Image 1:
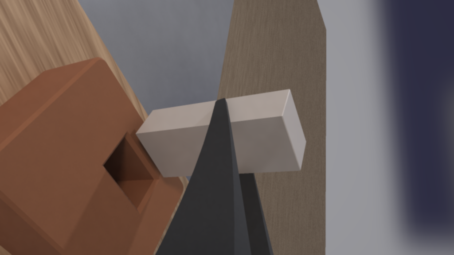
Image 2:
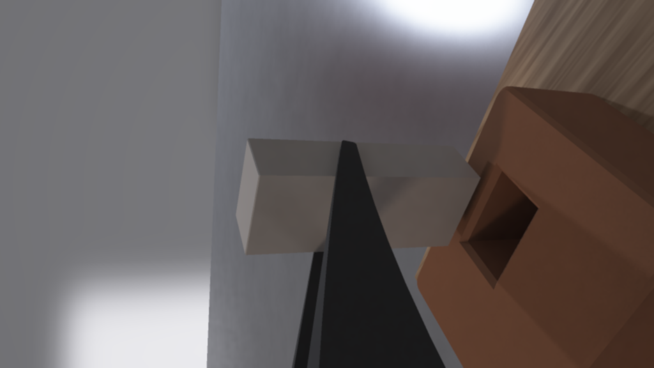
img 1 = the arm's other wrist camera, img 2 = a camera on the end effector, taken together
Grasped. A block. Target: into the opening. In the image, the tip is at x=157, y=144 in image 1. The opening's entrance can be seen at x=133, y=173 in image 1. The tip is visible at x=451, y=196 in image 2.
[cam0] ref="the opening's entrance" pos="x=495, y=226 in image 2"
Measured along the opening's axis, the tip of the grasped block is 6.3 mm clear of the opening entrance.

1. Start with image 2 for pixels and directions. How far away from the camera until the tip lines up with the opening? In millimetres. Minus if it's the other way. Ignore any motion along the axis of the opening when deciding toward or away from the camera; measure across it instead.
-16
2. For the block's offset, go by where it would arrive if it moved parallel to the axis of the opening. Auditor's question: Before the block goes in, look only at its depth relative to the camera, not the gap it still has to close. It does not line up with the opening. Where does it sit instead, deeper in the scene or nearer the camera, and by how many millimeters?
Deeper in the scene, 16 mm
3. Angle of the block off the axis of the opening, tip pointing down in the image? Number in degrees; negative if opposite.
0.0
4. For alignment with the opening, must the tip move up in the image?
no
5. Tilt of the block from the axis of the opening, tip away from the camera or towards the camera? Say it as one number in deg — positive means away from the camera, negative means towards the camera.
0.0
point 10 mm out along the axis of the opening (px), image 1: x=148, y=172
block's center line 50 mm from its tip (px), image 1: x=240, y=135
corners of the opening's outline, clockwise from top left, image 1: x=127, y=136, x=156, y=179, x=139, y=209, x=106, y=165
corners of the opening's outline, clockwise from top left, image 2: x=497, y=170, x=533, y=208, x=492, y=281, x=463, y=241
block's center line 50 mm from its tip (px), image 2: x=326, y=196
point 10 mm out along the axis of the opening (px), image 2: x=471, y=227
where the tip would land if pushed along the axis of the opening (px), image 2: x=465, y=196
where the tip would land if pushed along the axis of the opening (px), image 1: x=148, y=144
